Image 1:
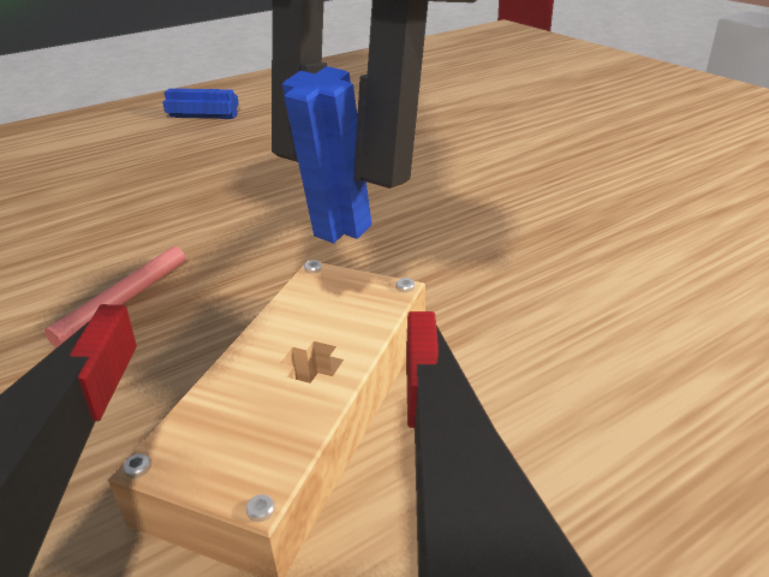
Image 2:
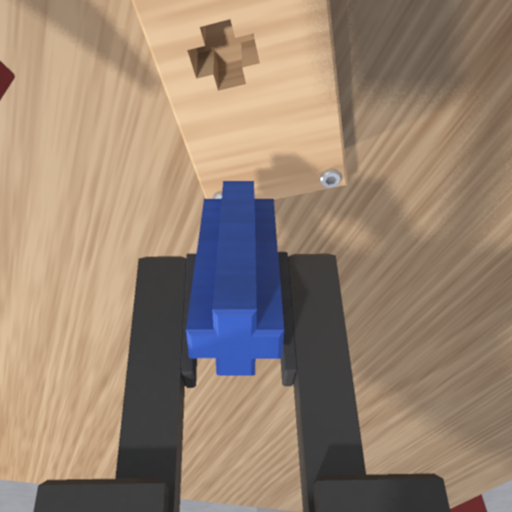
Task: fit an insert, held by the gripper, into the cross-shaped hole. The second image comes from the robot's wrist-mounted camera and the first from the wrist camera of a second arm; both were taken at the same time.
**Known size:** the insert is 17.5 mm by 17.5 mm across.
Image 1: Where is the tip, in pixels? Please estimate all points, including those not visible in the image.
(341, 226)

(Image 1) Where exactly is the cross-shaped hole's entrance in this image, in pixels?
(312, 361)

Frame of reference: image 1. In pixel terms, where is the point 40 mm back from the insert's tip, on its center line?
(321, 105)

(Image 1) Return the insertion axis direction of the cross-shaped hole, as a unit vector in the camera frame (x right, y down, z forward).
[0.03, 0.82, 0.57]

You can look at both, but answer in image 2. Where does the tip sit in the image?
(238, 209)

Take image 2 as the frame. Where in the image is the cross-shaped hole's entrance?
(223, 56)

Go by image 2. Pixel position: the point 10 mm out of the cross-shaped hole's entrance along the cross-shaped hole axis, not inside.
(223, 74)

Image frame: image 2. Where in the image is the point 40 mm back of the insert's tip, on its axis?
(235, 320)

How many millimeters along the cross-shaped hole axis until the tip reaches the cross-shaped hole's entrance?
35.9 mm

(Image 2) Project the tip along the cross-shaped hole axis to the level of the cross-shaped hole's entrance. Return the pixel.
(236, 131)

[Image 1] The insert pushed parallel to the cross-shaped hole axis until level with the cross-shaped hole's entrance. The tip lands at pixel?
(349, 319)

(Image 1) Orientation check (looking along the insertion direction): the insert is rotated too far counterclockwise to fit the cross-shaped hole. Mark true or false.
False

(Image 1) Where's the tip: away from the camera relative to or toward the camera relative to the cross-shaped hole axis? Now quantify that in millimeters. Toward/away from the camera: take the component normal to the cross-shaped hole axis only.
Away, 19.2 mm

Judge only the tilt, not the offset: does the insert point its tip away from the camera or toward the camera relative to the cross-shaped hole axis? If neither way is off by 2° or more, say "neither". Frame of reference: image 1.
Away

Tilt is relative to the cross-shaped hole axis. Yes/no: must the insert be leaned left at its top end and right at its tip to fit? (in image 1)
no

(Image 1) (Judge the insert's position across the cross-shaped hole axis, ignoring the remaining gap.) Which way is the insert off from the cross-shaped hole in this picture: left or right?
right

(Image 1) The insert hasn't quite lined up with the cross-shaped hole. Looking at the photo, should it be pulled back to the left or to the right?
It should be pulled back to the left.
